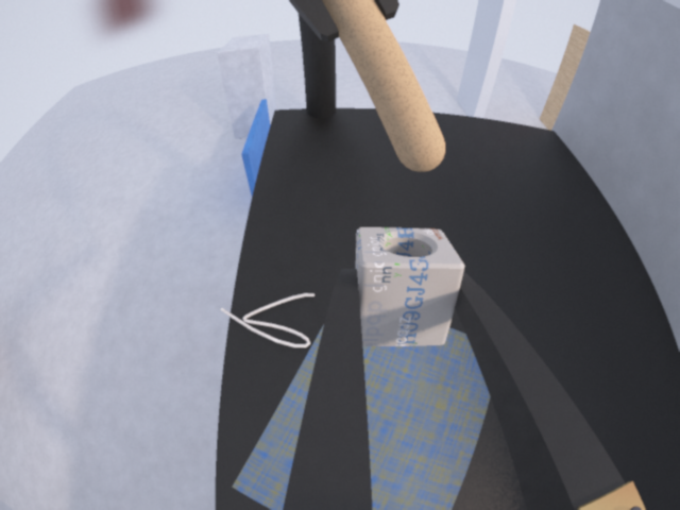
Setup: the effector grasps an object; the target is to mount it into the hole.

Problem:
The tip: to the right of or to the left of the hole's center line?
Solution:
Right
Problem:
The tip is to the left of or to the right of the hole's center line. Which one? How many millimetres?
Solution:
Right, 5.4 mm
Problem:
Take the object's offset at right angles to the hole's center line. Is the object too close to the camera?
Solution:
No.
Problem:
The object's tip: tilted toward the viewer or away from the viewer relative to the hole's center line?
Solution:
Toward
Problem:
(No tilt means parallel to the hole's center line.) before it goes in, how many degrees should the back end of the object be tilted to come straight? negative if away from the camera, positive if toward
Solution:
+3°
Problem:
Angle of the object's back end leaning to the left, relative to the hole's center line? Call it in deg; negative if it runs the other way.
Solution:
+28
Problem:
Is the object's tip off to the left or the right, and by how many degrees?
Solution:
The right, 28°
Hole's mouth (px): [408, 243]
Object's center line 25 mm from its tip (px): [403, 109]
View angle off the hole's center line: 65 deg
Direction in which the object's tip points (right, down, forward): [0.42, 0.87, 0.27]
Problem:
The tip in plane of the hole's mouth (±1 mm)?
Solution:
No
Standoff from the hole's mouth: 29.8 mm
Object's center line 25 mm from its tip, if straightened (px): [435, 104]
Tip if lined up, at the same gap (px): [415, 170]
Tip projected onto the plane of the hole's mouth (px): [421, 240]
